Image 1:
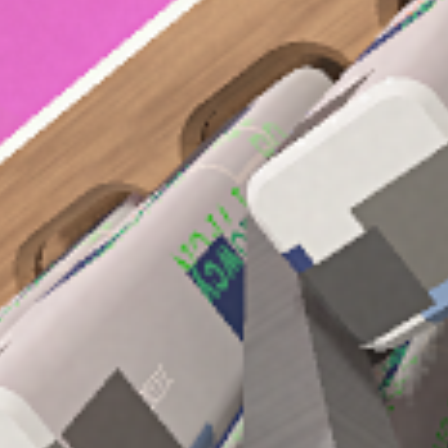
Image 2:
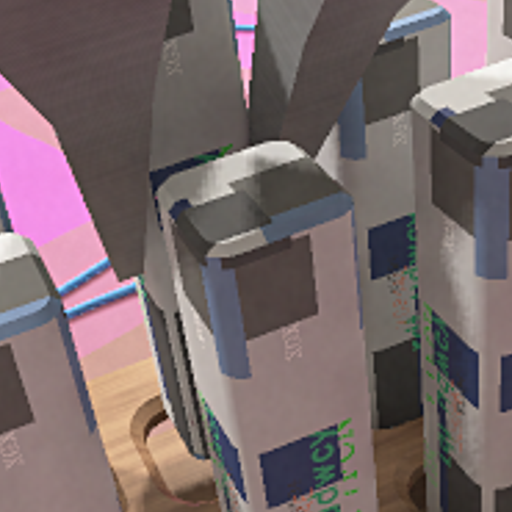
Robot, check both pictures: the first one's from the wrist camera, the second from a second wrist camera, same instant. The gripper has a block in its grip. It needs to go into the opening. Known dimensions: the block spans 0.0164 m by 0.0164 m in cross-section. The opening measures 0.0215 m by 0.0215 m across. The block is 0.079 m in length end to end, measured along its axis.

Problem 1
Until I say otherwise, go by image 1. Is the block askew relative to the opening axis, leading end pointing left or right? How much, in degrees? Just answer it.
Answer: 0°
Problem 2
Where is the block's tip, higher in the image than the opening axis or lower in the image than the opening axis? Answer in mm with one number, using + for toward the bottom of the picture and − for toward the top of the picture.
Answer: -2.2
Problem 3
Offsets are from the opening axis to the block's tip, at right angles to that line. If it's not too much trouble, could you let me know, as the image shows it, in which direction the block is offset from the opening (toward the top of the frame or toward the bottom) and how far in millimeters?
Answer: Toward the top of the frame, 2.2 mm
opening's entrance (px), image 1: [300, 165]
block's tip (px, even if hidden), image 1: [304, 152]
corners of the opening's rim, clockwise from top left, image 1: [175, 142], [313, 37], [431, 189], [288, 283]
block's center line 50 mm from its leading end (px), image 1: [144, 342]
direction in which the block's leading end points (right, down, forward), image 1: [0.34, -0.39, 0.86]
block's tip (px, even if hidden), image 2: [226, 415]
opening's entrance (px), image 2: [218, 431]
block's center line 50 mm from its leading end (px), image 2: [174, 137]
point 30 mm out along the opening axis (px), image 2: [188, 278]
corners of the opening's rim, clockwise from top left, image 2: [131, 413], [253, 366], [313, 451], [179, 505]
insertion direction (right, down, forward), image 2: [0.18, 0.81, 0.57]
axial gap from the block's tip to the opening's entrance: 1.4 mm
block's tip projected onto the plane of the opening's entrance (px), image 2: [227, 422]
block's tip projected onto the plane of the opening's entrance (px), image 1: [307, 148]
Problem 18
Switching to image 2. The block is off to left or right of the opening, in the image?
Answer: Right
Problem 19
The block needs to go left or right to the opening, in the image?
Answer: Left
